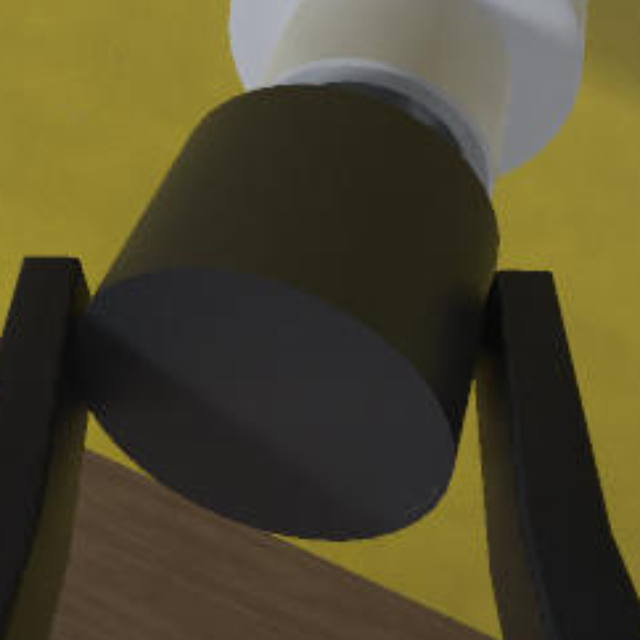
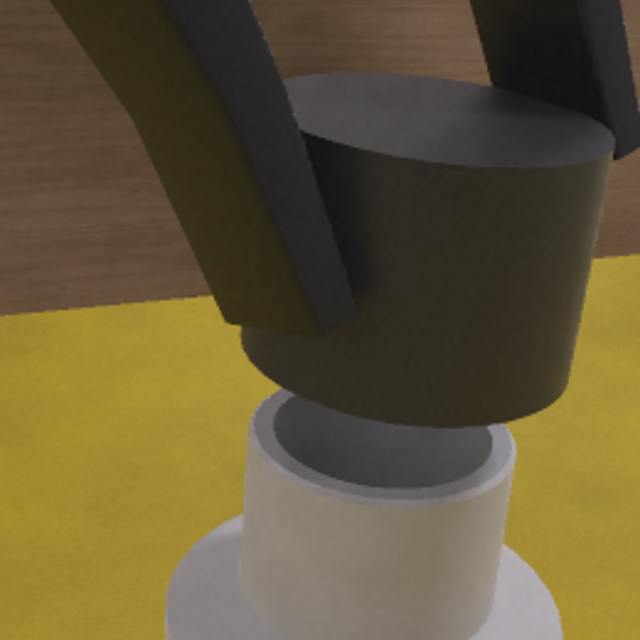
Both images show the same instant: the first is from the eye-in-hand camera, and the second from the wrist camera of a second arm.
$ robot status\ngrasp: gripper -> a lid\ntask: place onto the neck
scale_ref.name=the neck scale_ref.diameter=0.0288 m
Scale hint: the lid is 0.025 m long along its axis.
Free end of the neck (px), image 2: [382, 430]
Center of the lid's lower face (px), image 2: [404, 351]
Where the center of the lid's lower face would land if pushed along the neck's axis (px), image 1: [351, 162]
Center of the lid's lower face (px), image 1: [332, 219]
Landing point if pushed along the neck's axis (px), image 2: [395, 429]
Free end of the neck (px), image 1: [361, 169]
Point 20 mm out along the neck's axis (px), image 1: [319, 301]
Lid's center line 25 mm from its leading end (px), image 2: [437, 118]
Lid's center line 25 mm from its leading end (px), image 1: [256, 412]
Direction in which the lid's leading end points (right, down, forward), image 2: [-0.11, 0.92, 0.39]
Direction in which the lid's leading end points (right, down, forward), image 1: [0.30, -0.56, 0.77]
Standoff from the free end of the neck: 9 mm
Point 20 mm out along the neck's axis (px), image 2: [401, 257]

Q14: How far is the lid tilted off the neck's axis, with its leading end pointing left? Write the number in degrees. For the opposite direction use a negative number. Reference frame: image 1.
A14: -2.3
